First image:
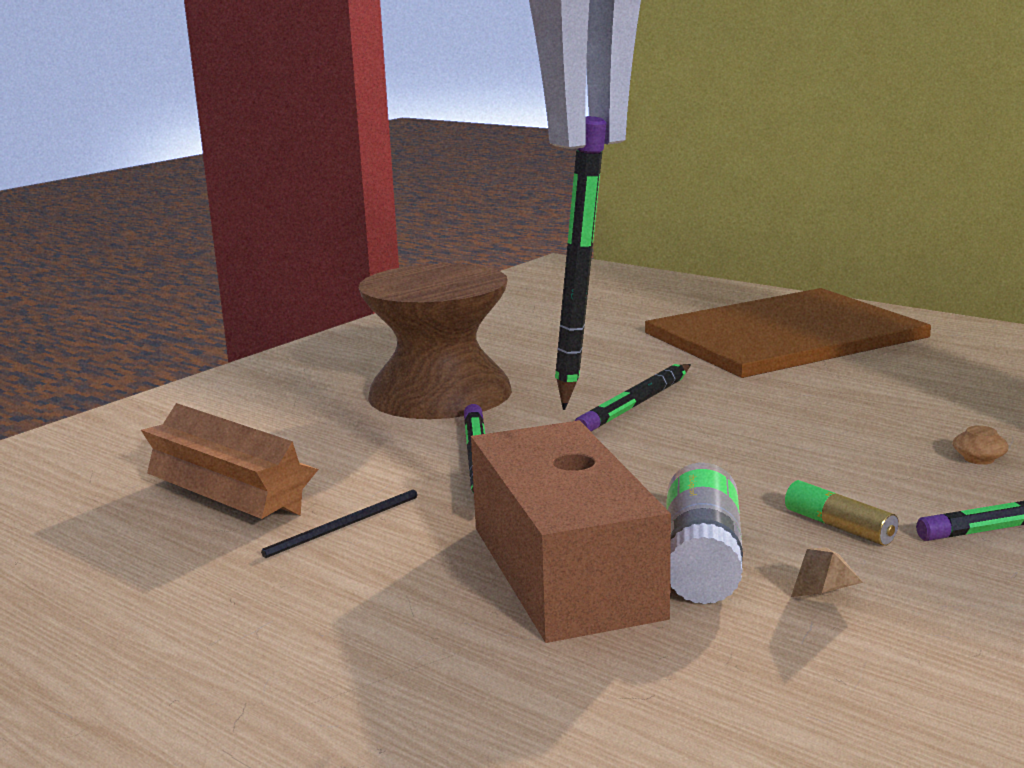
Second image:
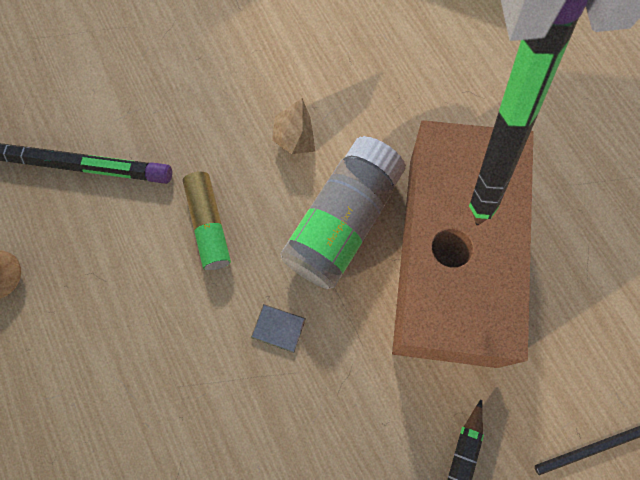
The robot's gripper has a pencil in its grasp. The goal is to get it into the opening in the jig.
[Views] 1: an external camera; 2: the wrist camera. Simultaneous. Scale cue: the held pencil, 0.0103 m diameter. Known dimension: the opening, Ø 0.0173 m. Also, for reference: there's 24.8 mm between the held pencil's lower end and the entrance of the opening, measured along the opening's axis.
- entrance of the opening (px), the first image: [573, 461]
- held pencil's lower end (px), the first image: [563, 409]
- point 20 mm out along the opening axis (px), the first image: [572, 416]
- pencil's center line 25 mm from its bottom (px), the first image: [569, 352]
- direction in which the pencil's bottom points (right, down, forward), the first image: [-0.07, 0.90, 0.43]
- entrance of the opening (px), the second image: [452, 247]
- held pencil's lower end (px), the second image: [477, 224]
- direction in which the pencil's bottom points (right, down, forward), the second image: [0.10, 0.40, 0.91]
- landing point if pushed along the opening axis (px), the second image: [463, 242]
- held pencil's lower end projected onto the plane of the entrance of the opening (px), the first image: [565, 466]
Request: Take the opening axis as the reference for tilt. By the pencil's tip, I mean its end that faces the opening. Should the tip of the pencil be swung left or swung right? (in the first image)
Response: It should be swung right.
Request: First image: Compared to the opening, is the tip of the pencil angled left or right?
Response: Left.
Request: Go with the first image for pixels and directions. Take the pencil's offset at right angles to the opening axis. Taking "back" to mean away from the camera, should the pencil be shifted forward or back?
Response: back
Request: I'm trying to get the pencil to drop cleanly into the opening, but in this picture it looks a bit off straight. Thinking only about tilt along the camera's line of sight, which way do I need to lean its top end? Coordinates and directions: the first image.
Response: Away from the camera
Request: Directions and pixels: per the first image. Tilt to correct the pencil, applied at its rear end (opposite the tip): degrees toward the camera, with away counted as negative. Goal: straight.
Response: -5°
